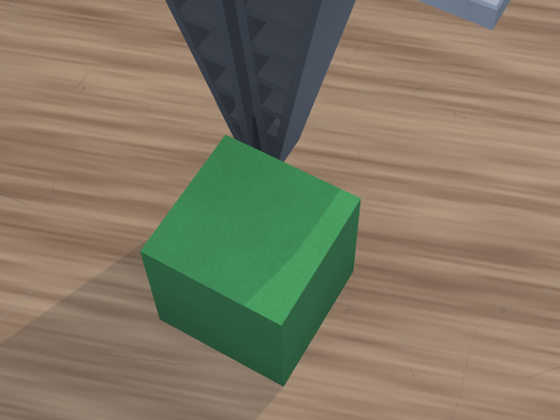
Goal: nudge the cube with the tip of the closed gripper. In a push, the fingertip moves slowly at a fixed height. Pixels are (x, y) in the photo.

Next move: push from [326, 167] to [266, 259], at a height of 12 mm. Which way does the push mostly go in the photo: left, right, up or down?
down

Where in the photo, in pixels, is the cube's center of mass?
[254, 262]

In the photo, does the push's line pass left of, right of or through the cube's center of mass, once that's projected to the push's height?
Through it

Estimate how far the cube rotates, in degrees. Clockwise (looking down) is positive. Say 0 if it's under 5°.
0
